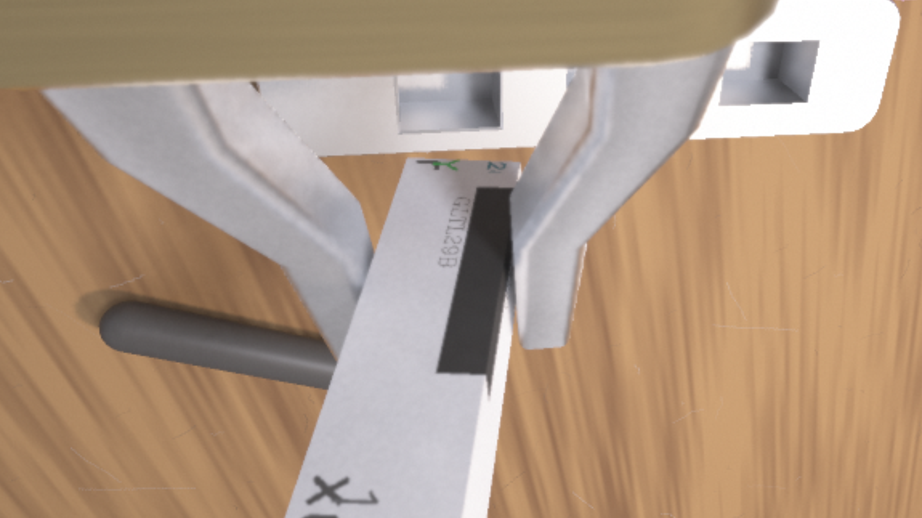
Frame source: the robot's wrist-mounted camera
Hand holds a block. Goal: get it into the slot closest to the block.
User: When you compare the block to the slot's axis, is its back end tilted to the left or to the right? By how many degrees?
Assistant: 15° left
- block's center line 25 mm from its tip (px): (444, 308)
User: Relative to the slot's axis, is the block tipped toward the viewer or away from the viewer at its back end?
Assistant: away
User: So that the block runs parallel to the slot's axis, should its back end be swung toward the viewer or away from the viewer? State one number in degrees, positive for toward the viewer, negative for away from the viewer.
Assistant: 11
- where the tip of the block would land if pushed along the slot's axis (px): (449, 92)
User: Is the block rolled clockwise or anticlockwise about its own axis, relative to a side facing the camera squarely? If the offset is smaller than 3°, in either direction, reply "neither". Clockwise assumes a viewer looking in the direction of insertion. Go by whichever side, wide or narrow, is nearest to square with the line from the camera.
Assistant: anticlockwise
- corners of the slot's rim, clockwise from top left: (392, 32), (499, 31), (500, 127), (400, 132)
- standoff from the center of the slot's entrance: 53 mm
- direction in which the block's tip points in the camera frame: [0.03, -0.68, 0.74]
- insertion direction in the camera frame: [-0.22, -0.51, 0.83]
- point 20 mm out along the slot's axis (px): (455, 116)
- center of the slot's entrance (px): (449, 82)
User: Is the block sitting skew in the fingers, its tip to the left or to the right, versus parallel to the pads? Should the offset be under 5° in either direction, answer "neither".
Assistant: right
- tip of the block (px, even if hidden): (469, 201)
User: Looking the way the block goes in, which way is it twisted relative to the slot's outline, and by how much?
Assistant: Counterclockwise, 3°
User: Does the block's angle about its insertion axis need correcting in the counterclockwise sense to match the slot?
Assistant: No.
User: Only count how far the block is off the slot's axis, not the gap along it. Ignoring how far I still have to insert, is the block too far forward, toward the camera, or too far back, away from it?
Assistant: It's too far back.
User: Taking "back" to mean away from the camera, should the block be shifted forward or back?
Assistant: forward
